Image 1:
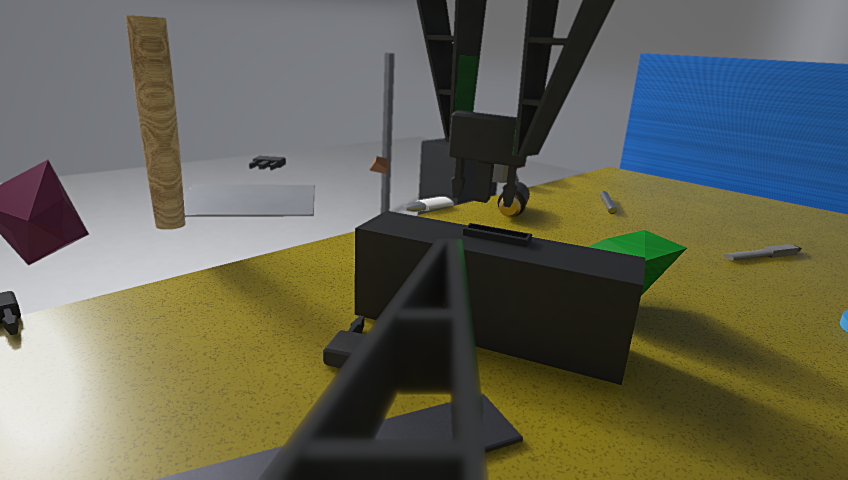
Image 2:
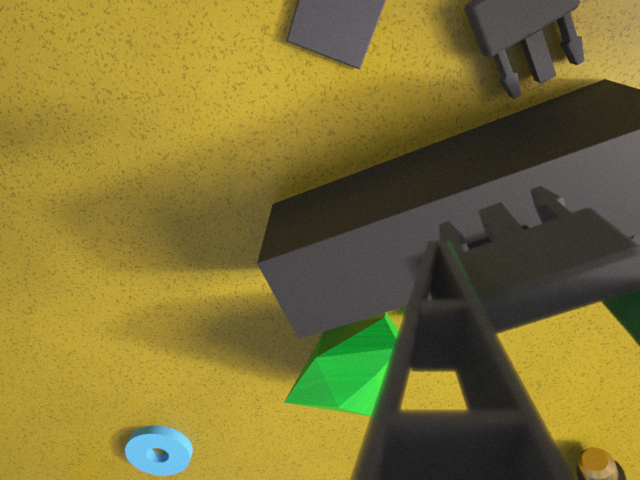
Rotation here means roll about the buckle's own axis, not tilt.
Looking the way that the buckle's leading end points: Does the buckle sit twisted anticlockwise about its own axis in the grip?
Yes
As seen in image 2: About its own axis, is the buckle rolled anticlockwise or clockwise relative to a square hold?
Anticlockwise
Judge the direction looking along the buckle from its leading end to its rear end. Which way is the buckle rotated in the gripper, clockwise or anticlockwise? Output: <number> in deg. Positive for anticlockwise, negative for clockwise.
-25
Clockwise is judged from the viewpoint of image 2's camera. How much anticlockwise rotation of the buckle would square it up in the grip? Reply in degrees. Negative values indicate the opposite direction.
-25
